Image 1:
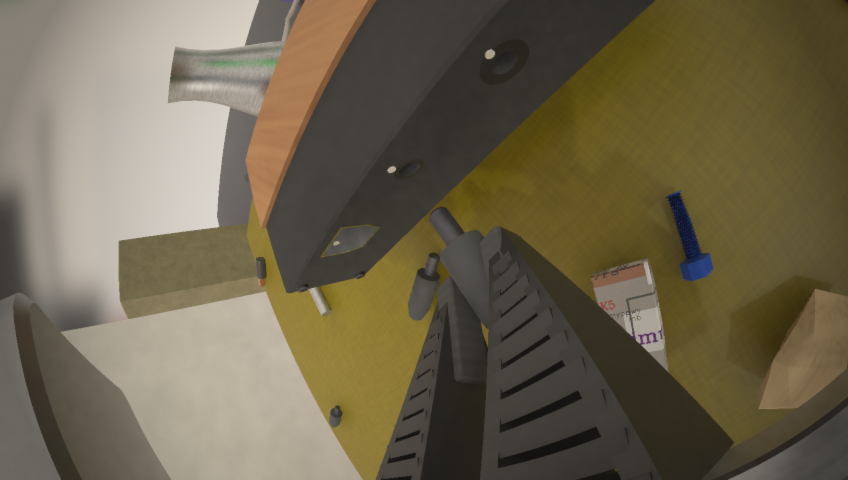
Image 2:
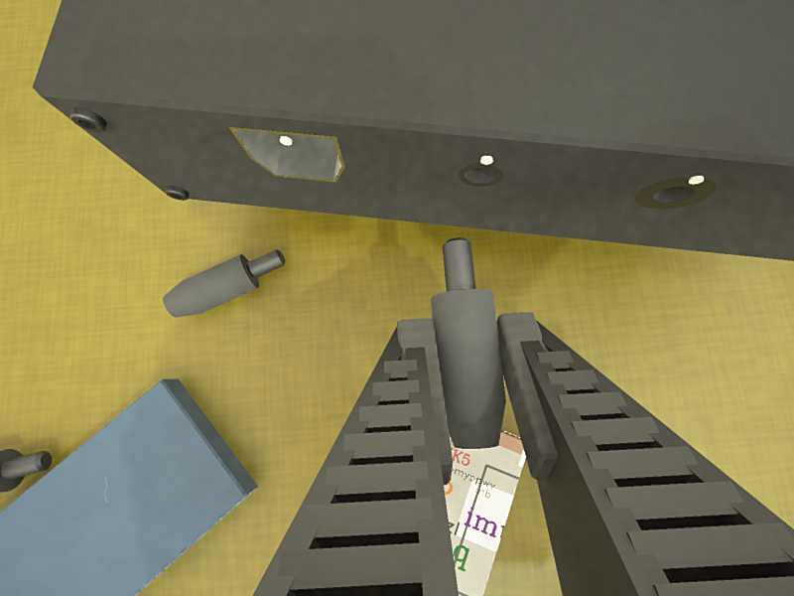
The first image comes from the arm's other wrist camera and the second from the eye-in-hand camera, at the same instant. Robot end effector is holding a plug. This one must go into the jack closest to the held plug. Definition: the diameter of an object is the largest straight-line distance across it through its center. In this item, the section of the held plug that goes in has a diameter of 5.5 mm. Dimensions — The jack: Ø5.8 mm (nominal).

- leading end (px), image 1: (436, 212)
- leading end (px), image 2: (456, 241)
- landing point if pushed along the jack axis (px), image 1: (417, 177)
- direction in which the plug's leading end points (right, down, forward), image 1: [-0.50, -0.76, 0.42]
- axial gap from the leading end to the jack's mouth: 11 mm
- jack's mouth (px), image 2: (480, 175)
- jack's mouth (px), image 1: (409, 169)
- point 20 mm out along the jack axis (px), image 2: (472, 280)
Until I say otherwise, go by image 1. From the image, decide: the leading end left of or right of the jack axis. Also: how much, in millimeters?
1 mm right
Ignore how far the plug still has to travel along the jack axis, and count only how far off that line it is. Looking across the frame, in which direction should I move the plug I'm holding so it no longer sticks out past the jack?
To the left.
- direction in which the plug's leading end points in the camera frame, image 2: [-0.06, -0.97, 0.24]
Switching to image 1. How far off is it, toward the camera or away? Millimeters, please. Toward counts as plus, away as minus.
-6 mm
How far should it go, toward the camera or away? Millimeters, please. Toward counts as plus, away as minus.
+6 mm
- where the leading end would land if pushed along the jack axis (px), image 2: (461, 187)
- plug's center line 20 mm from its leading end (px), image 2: (466, 345)
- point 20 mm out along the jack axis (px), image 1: (446, 238)
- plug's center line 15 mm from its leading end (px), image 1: (469, 259)
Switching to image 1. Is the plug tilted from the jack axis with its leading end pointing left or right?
left
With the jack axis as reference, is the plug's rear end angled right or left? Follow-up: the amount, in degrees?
6° right
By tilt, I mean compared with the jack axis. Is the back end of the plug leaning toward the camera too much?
Yes
